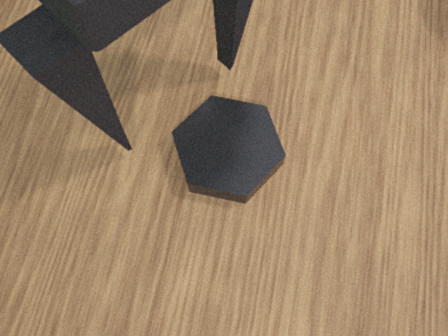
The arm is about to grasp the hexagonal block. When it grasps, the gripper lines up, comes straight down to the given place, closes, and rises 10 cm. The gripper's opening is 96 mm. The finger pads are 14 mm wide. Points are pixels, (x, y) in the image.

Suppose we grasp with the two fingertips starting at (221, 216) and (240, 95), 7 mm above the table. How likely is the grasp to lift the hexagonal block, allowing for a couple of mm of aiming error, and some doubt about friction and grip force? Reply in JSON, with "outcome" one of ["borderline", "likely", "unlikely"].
{"outcome": "likely"}
